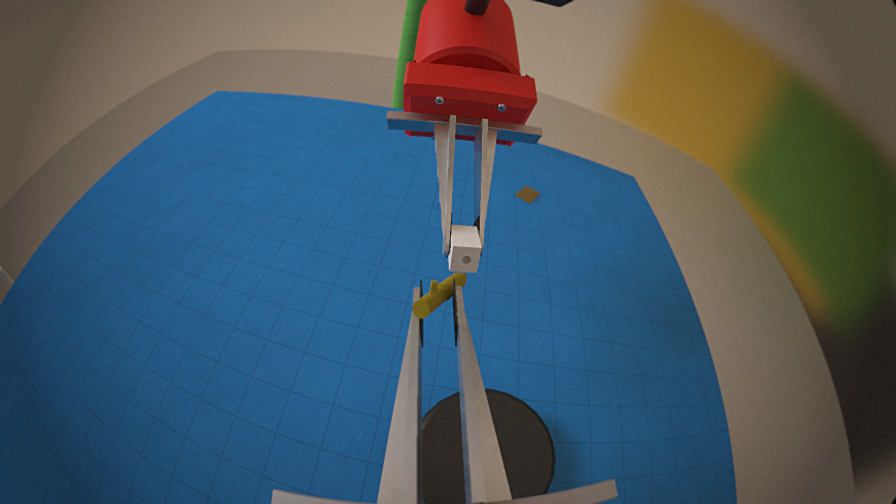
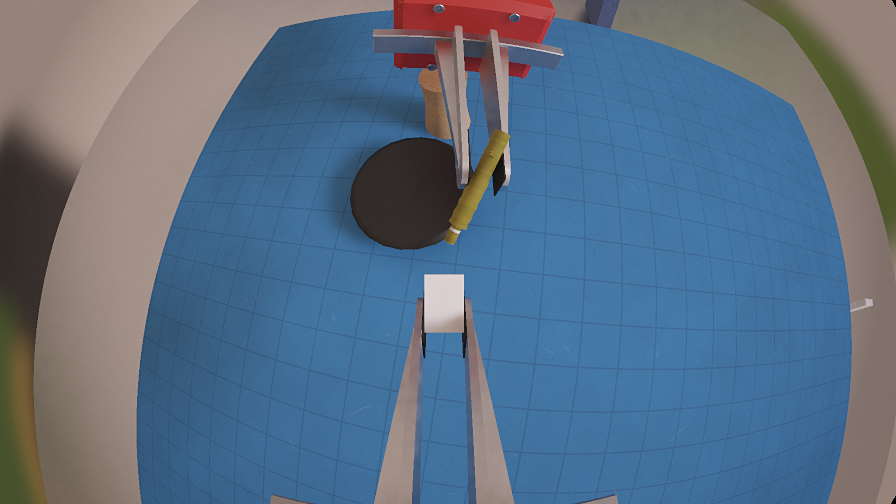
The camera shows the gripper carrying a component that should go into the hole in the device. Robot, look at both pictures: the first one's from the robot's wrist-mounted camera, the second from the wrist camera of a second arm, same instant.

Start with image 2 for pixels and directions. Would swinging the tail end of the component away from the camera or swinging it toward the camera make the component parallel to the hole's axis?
away

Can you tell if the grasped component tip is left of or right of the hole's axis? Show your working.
Tip at (449, 242), hole at (442, 274)
Gap along the axis ≈ 11.8 mm
Pushed straight in, it lands at (449, 274)
Its miss has a component of 7.0 px right
Scale that way ≈ 2.78 px/mm
Offset = 7.0 / 2.78 = 2.5 mm
Answer: right

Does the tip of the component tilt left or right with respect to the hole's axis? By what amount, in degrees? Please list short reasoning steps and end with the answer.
Tip at (449, 242)
30 mm back along its center line: (485, 167)
If it were straight, that would be at (448, 164)
The difference has a component of 34.9 px right
At about 2.73 px/mm, that's 34.9 / 2.73 = 12.8 mm
Its tail end leans asin(12.8 / 30) = 25° that way, so its tip points left
Answer: 25° left
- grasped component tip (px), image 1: (463, 276)
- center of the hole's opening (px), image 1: (466, 260)
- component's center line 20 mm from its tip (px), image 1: (447, 289)
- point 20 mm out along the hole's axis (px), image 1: (470, 287)
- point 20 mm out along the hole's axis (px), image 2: (442, 219)
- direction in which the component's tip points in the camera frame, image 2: [-0.42, 0.87, 0.26]
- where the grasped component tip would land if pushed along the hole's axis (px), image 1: (461, 260)
